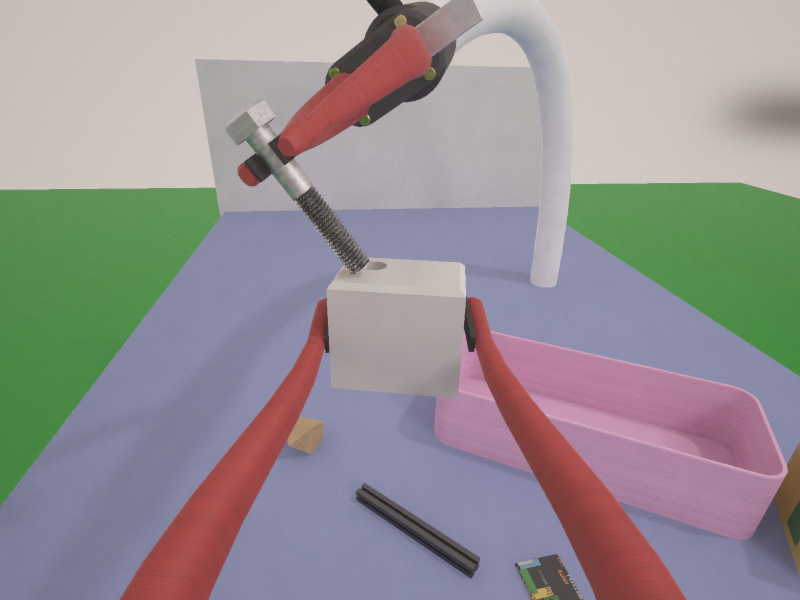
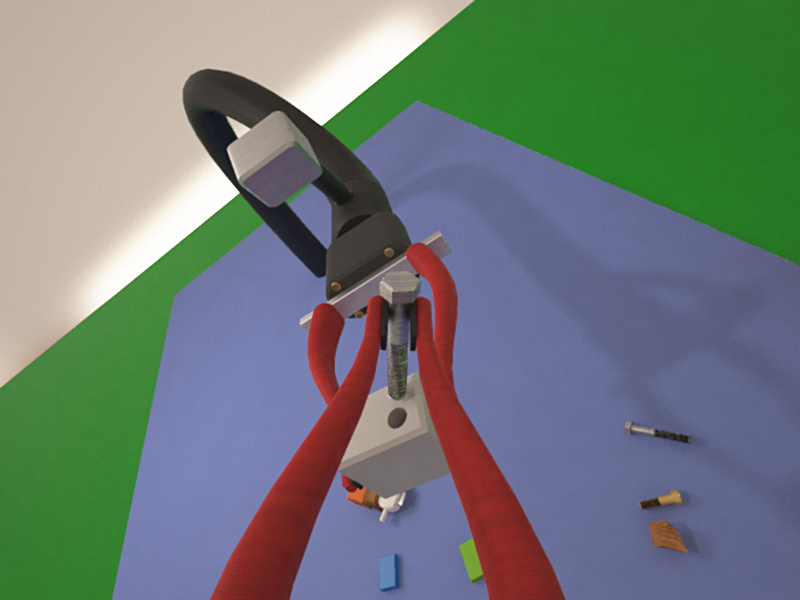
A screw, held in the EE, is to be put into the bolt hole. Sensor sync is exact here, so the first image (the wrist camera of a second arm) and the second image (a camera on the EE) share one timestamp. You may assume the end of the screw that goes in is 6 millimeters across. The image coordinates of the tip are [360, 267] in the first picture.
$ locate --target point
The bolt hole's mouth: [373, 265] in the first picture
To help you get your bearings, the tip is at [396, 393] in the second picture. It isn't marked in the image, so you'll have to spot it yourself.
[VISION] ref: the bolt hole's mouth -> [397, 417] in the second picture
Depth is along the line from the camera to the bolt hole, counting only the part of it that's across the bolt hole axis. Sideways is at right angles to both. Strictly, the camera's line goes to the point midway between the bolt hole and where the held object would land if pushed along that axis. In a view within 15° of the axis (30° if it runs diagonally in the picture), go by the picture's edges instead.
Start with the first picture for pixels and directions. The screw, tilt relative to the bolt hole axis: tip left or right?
right
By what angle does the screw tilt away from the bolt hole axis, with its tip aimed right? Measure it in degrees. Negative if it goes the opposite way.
35
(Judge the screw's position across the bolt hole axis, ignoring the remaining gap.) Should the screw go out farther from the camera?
Yes
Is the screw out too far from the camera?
No
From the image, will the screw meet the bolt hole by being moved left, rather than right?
No
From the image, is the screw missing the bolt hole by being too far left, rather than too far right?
Yes
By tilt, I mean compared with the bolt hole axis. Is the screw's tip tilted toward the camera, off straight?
No.
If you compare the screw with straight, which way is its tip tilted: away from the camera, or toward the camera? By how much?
Away from the camera, 2 degrees
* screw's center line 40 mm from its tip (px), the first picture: [246, 118]
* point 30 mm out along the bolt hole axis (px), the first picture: [372, 141]
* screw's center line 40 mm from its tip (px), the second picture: [400, 284]
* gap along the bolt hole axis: 1.7 mm
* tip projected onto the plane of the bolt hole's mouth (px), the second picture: [399, 396]
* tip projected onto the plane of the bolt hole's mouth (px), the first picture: [360, 274]
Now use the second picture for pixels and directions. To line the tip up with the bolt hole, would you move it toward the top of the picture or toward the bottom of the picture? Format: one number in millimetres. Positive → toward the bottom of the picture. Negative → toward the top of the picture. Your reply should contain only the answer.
5.4
